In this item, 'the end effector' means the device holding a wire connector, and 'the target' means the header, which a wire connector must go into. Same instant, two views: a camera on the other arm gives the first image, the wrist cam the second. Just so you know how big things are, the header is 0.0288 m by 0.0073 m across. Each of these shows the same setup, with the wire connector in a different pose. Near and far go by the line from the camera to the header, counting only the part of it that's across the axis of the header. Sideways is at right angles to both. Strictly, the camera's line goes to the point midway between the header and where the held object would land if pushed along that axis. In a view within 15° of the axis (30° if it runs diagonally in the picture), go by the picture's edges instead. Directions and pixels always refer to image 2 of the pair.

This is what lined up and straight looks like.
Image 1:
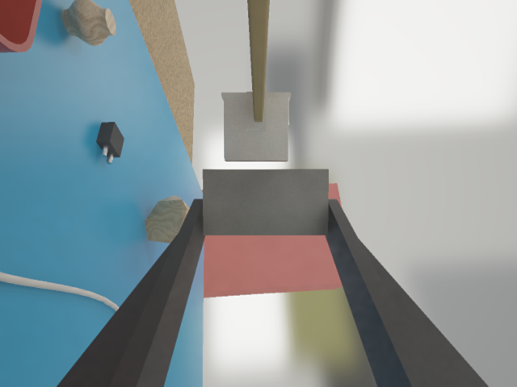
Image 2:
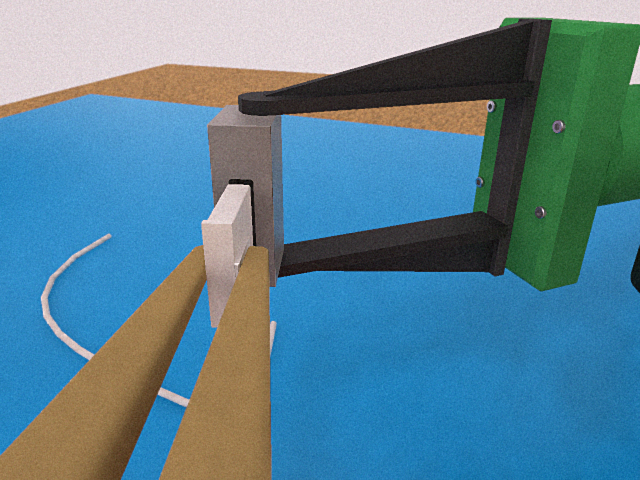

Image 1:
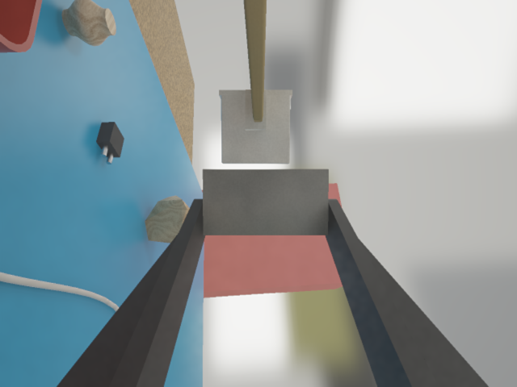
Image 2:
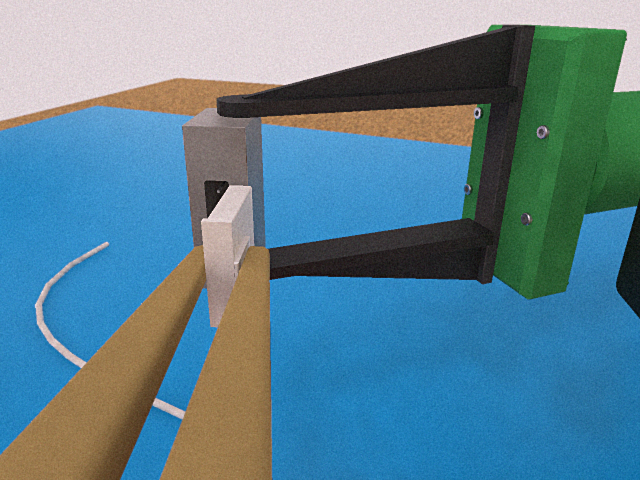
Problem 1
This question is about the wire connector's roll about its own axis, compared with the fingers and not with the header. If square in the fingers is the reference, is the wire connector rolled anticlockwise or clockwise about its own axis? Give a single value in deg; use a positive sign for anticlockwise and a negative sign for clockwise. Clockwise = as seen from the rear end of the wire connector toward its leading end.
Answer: 0
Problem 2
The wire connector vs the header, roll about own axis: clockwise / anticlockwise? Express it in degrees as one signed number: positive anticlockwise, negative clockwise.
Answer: 0
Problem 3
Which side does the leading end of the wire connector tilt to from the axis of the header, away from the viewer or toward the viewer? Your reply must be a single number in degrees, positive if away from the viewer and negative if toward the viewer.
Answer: 0
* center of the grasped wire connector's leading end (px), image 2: (242, 230)

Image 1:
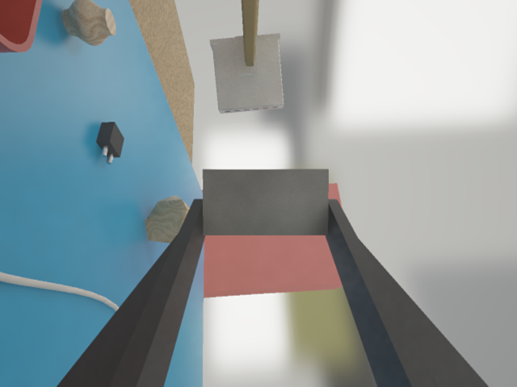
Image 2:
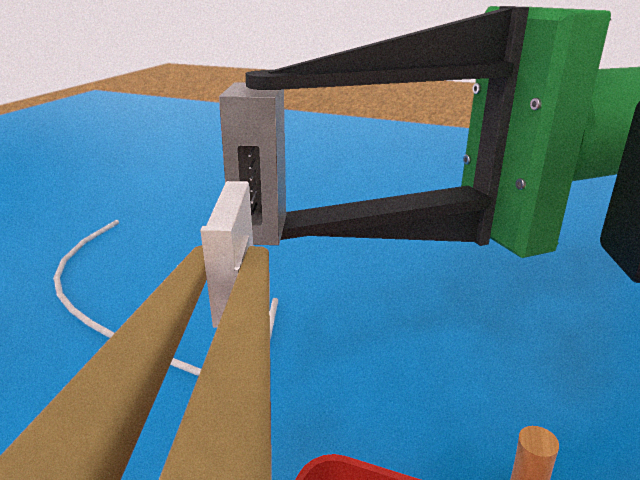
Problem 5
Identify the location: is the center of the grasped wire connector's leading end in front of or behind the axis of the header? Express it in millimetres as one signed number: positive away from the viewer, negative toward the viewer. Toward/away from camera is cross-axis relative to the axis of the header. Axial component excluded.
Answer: 1.5
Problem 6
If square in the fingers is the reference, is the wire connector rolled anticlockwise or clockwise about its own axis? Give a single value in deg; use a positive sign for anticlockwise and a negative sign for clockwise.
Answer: 0
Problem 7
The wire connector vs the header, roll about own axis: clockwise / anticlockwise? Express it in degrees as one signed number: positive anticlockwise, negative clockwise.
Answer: 0
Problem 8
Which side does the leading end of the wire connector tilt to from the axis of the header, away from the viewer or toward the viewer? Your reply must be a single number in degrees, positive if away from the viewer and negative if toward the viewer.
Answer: -5
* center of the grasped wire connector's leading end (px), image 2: (240, 224)

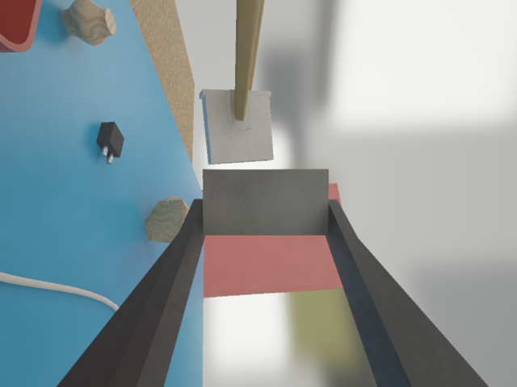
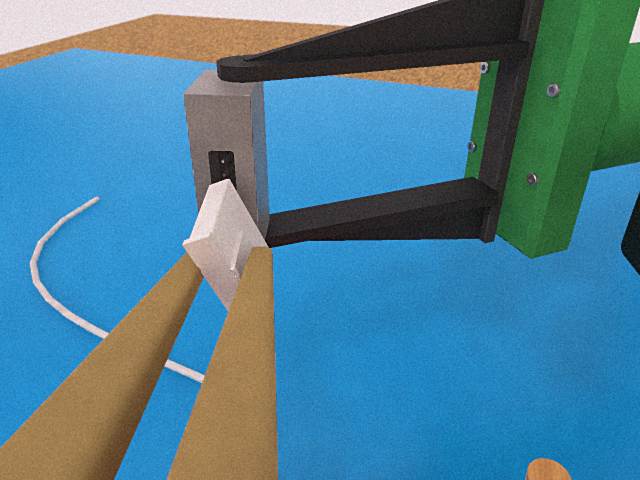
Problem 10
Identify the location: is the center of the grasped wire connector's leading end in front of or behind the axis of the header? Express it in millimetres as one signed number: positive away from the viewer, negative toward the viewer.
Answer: 3.9
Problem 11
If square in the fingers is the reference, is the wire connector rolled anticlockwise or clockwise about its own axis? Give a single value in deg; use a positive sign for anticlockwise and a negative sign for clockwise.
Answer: 22
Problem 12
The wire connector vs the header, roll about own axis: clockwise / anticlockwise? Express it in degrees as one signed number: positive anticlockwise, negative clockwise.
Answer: 22
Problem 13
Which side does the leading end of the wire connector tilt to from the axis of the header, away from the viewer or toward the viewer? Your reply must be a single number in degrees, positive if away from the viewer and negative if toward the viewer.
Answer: -4
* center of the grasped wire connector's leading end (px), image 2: (241, 220)
